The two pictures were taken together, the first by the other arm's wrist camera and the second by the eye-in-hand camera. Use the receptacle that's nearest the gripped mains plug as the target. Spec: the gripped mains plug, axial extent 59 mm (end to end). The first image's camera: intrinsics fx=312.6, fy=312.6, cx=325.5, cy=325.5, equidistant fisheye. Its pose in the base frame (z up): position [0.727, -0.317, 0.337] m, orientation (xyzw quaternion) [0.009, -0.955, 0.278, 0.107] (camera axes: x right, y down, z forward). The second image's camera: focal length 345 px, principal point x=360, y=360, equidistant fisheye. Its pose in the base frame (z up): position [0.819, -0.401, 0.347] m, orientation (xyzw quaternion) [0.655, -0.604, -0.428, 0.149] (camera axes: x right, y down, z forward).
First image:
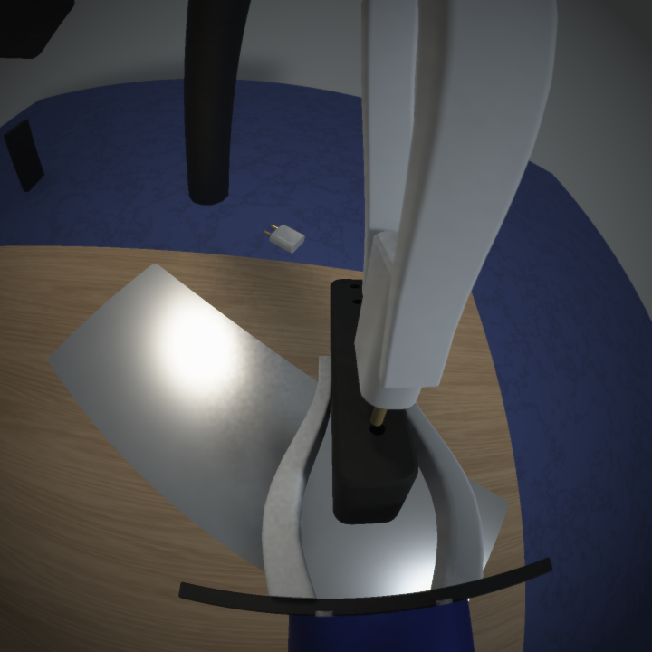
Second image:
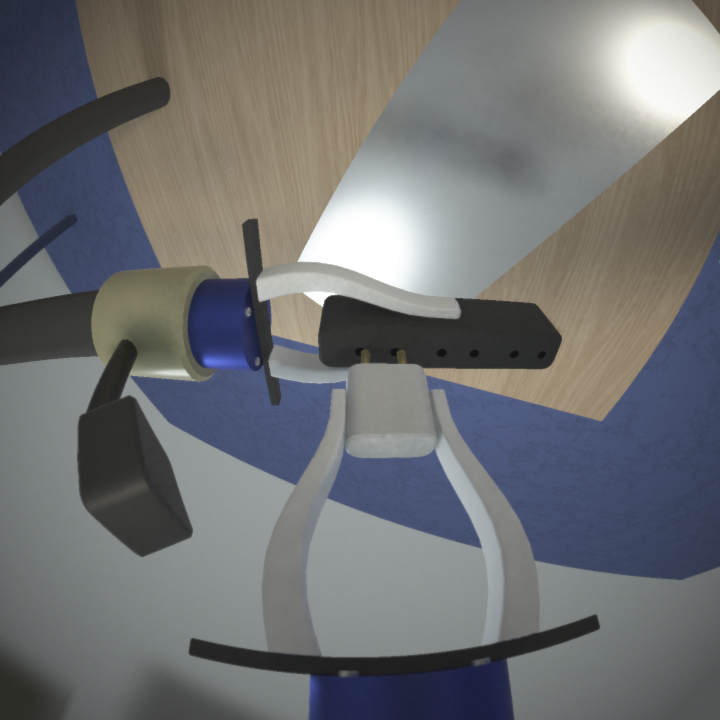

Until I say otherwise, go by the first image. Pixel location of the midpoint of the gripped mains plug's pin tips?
x=373, y=402
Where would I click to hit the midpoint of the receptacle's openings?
x=374, y=408
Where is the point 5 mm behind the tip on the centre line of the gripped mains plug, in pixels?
x=375, y=393
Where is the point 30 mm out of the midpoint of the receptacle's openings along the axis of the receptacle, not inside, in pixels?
x=384, y=344
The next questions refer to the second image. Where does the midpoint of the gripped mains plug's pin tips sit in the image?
x=383, y=352
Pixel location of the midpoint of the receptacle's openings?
x=378, y=351
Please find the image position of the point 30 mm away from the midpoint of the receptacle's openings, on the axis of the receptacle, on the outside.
x=381, y=390
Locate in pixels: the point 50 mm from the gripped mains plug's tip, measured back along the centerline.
x=390, y=430
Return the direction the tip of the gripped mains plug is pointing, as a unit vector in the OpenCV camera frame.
[-0.01, -0.69, 0.72]
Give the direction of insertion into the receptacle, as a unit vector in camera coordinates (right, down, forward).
[-0.01, -0.62, 0.79]
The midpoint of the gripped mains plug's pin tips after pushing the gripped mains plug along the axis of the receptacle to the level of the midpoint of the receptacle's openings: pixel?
x=383, y=351
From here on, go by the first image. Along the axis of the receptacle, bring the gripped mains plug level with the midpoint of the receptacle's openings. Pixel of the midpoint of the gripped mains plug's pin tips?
x=372, y=403
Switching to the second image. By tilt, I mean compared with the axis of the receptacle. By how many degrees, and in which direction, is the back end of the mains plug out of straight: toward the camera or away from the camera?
6°, away from the camera
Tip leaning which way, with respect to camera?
Toward the camera.
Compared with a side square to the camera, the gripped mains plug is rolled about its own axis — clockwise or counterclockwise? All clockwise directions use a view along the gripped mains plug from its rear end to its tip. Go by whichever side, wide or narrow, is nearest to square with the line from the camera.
clockwise
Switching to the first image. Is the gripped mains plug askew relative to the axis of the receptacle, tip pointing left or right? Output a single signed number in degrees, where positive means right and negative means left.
-6
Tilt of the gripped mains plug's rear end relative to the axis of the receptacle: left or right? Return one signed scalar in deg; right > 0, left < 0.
6
